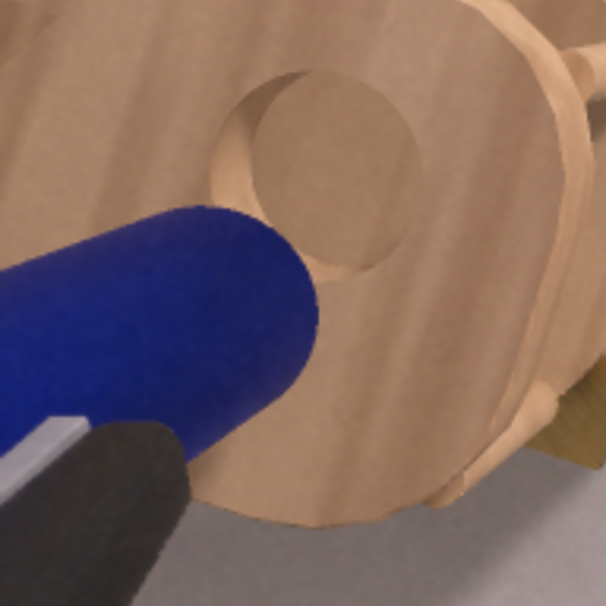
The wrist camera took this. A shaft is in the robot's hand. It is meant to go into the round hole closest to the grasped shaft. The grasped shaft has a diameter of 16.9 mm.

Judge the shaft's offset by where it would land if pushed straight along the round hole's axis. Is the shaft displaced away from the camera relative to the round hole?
Yes
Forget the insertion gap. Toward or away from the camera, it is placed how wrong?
Too far away from the camera
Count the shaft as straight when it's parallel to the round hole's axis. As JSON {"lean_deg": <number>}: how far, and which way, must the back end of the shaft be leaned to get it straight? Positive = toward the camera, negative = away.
{"lean_deg": -6}
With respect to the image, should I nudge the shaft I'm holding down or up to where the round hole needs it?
up
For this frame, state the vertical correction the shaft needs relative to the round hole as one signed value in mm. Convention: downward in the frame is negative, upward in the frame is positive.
+7.4 mm
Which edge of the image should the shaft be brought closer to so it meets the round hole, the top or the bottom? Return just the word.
top
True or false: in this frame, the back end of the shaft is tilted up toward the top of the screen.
False
